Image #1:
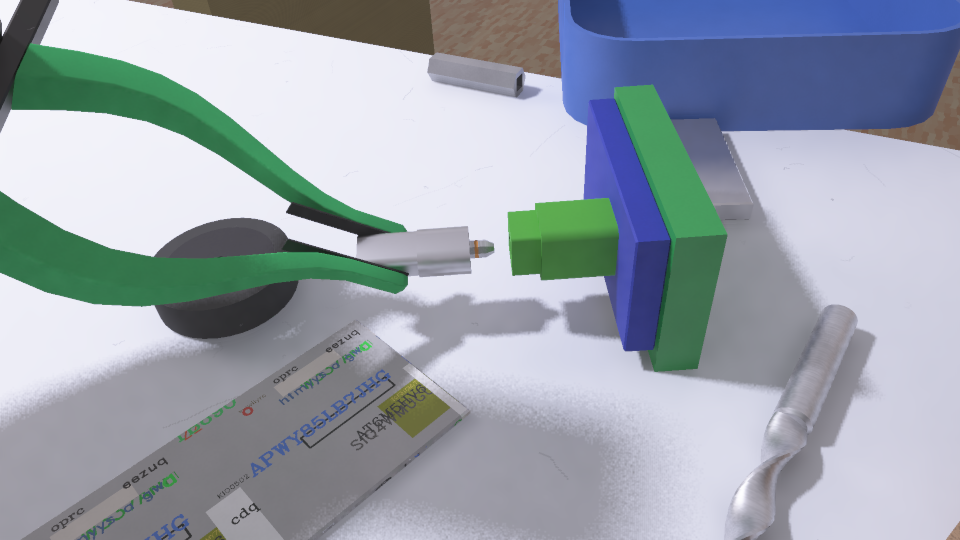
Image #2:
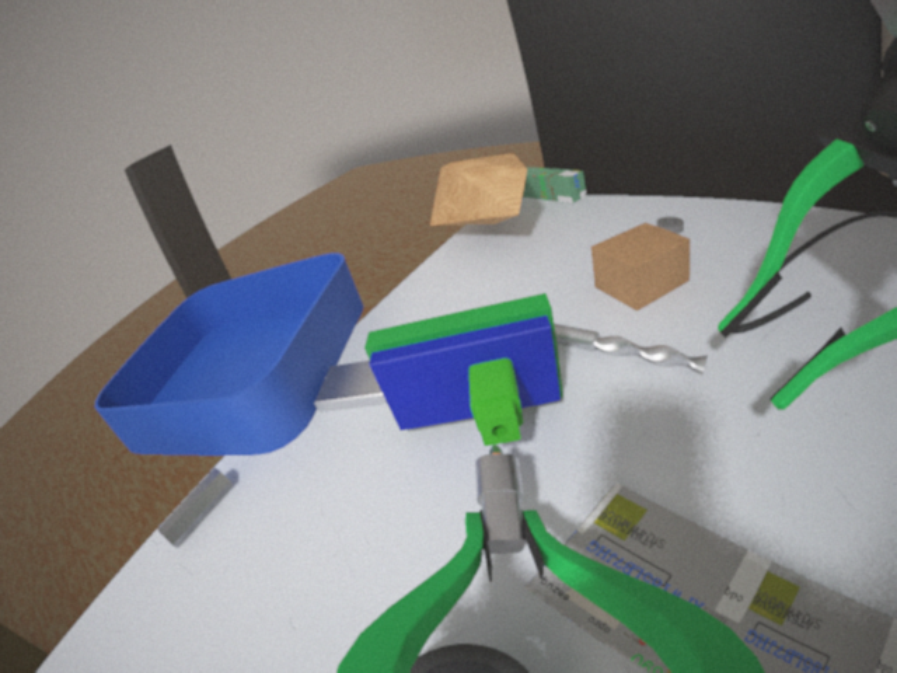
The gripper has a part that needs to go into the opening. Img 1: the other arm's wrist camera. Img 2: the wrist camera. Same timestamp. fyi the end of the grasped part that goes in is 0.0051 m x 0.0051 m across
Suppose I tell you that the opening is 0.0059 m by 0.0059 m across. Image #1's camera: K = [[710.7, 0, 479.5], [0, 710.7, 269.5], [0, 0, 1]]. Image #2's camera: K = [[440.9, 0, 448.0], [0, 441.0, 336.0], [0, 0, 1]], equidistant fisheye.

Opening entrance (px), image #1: [509, 243]
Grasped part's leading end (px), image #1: [494, 247]
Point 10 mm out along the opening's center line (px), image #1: [476, 246]
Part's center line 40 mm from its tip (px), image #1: [361, 257]
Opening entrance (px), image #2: [499, 431]
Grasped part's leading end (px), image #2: [495, 447]
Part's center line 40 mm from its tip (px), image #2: [504, 544]
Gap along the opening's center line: 4.7 mm
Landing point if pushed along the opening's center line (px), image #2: [494, 438]
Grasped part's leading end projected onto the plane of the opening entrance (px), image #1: [509, 246]
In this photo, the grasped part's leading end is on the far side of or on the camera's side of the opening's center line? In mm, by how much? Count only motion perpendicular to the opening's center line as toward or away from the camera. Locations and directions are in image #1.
Far side, 4.1 mm
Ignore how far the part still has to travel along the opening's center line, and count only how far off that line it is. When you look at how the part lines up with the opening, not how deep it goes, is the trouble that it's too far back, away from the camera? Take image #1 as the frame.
Yes
